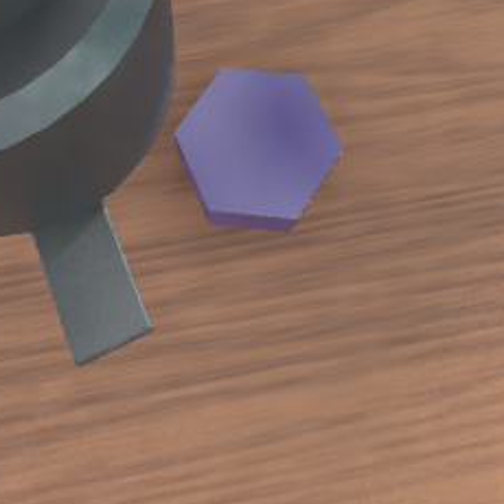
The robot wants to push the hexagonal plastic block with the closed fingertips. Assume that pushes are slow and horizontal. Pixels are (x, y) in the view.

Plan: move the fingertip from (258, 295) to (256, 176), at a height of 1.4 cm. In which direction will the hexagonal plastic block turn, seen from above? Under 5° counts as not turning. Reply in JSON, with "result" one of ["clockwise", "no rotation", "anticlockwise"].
{"result": "no rotation"}
